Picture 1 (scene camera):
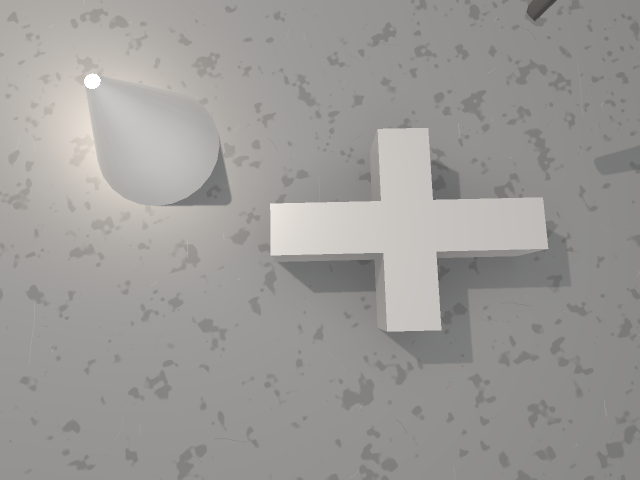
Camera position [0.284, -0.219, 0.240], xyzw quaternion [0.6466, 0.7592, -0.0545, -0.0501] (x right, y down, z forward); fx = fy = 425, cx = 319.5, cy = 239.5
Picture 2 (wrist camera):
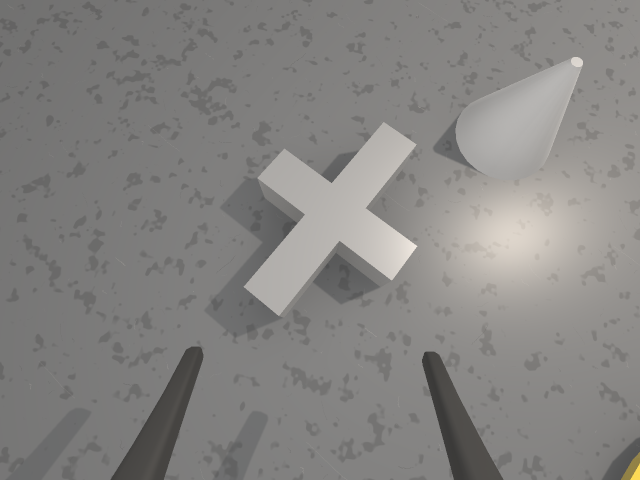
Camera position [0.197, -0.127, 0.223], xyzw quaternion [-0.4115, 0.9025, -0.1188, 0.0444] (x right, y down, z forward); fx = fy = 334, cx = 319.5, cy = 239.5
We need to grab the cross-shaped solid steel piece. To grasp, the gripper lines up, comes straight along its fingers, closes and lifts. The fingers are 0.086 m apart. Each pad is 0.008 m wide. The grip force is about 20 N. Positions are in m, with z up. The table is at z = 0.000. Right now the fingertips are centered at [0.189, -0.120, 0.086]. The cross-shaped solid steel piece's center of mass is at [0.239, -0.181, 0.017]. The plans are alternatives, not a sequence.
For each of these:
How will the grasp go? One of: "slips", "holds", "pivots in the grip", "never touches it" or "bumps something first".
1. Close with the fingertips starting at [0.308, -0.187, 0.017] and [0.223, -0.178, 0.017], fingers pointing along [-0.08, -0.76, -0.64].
bumps something first
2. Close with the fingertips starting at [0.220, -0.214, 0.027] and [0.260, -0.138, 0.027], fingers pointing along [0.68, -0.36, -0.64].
slips
